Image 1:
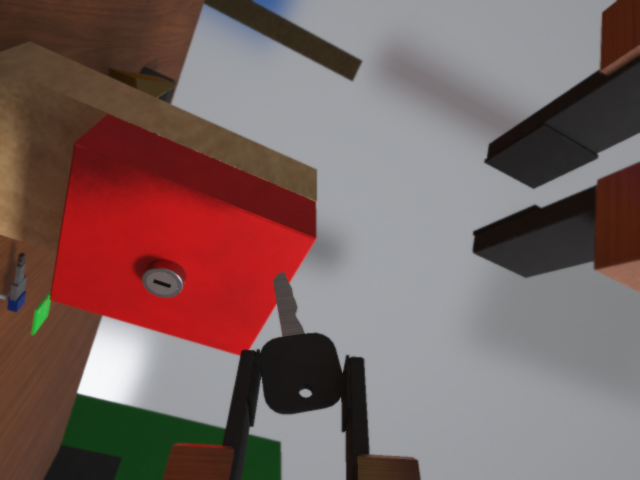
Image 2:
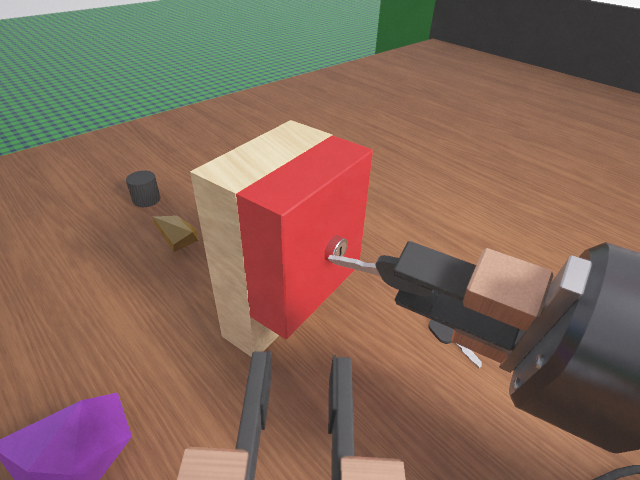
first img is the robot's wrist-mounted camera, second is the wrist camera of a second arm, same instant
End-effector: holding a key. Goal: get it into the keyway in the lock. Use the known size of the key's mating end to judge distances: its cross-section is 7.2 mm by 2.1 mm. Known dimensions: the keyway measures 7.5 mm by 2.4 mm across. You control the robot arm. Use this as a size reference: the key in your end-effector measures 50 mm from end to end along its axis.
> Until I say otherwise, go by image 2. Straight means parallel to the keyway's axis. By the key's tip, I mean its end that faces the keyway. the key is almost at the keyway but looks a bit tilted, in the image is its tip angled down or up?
its tip is angled down.
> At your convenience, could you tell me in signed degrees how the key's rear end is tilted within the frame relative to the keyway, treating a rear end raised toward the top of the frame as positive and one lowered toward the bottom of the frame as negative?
+11°
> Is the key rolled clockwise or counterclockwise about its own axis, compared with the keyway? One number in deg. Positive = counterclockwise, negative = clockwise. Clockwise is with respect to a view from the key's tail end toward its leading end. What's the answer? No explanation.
23
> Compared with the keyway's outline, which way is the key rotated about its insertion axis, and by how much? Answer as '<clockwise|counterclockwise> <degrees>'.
counterclockwise 23
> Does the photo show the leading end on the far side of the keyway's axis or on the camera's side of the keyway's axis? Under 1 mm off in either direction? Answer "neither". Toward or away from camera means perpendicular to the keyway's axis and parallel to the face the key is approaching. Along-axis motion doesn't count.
Camera's side
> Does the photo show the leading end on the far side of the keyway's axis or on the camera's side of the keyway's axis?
Camera's side
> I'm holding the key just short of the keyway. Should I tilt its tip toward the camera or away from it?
Toward the camera.
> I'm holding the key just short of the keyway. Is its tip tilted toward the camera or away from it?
Away from the camera.
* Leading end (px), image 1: (282, 274)
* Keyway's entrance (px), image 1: (162, 283)
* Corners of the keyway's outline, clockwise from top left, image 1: (154, 278), (171, 284), (170, 288), (152, 282)
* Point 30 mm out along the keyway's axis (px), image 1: (138, 337)
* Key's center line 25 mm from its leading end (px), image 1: (293, 332)
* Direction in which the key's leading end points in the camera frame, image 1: [-0.21, -0.68, 0.70]
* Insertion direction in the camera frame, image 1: [-0.01, -0.59, 0.81]
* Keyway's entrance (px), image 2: (340, 251)
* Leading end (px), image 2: (329, 257)
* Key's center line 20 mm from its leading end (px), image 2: (366, 266)
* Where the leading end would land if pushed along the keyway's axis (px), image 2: (294, 240)
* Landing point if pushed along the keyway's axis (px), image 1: (285, 239)
